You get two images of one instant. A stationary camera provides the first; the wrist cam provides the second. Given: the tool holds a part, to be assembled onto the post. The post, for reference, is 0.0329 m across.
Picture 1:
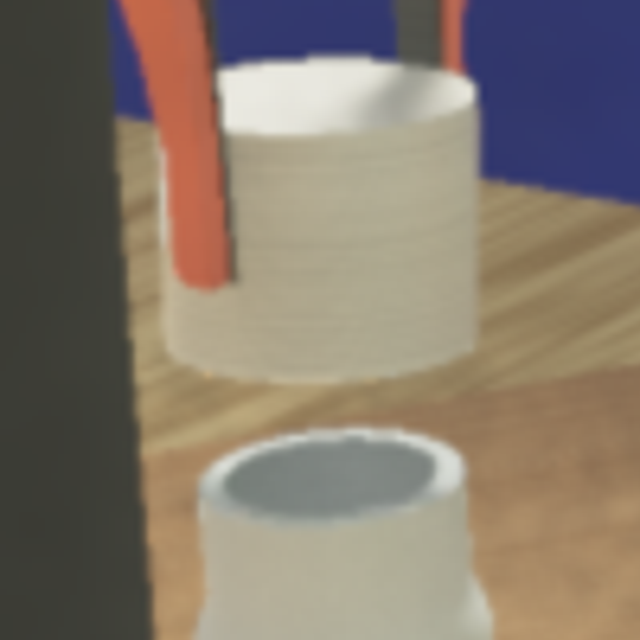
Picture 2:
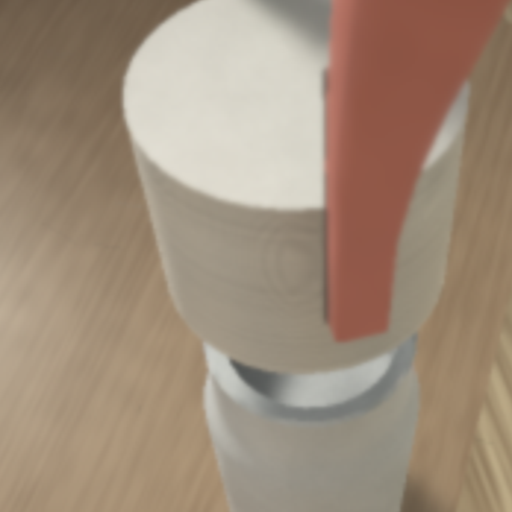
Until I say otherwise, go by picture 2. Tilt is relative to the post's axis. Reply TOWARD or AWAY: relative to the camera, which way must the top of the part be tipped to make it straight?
TOWARD
